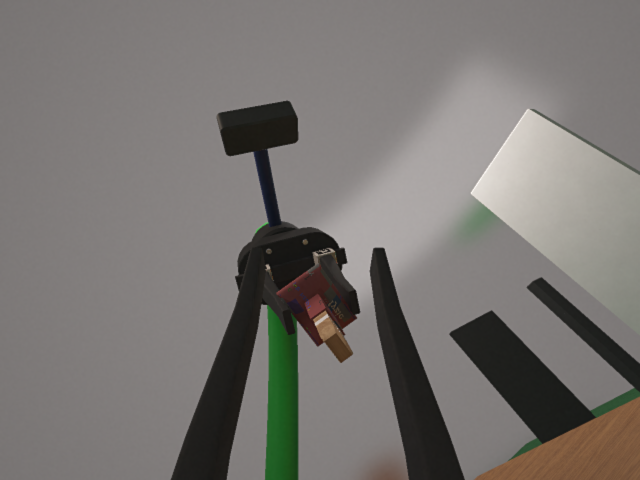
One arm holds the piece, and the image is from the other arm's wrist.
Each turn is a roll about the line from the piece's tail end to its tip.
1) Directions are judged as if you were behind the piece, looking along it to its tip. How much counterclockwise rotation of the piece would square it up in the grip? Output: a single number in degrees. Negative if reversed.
+22
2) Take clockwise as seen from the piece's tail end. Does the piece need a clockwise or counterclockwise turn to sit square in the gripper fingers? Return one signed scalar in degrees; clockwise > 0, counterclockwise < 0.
-22
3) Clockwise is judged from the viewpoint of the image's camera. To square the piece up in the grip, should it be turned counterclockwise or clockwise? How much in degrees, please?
Clockwise, 22°
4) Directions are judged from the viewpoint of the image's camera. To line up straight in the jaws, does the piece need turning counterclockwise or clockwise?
Clockwise
